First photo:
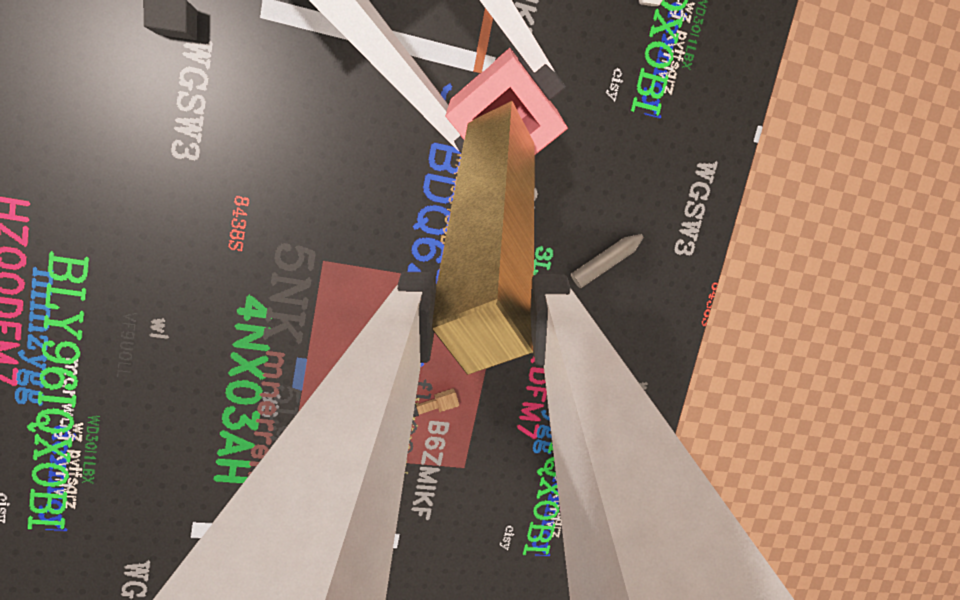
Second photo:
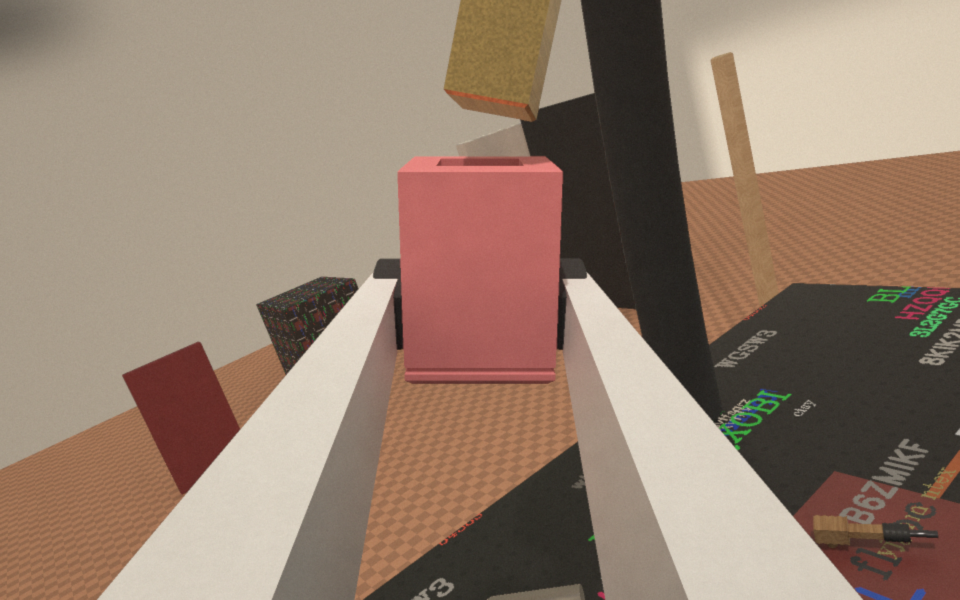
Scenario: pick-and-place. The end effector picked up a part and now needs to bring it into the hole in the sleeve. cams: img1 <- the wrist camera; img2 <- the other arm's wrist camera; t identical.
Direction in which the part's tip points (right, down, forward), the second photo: [-0.20, 0.97, 0.13]
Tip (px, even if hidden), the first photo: (501, 132)
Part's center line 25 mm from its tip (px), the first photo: (497, 168)
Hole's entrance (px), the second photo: (480, 162)
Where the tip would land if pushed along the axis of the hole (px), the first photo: (500, 126)
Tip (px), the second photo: (491, 108)
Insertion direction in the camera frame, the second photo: [0.00, 0.96, 0.29]
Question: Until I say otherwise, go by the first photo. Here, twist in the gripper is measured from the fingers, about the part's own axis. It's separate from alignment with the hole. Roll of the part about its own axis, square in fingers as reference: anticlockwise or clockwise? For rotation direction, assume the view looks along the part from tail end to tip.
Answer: Anticlockwise
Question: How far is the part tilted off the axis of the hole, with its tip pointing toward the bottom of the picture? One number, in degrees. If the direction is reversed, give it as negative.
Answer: -15
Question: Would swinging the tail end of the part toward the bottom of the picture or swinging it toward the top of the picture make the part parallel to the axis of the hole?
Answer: Up
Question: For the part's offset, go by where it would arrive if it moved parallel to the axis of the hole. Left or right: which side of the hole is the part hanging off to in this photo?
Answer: left
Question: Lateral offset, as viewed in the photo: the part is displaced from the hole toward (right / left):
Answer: Left
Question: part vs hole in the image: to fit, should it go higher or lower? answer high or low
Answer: high
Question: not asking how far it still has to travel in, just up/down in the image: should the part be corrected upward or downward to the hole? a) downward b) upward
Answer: b
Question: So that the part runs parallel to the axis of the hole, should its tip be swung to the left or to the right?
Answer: Left
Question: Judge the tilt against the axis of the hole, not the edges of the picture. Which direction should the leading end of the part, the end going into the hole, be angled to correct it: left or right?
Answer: left
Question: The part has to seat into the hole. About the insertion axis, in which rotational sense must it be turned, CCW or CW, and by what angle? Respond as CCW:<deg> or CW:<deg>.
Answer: CCW:11
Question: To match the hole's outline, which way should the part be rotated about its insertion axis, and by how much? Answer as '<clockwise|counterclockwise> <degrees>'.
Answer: counterclockwise 11
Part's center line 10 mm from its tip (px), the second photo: (501, 57)
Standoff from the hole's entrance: 10.6 mm
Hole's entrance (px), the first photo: (506, 122)
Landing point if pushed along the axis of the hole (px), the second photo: (491, 162)
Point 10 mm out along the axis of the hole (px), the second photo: (480, 111)
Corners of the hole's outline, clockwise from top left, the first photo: (471, 119), (510, 86), (540, 125), (502, 157)
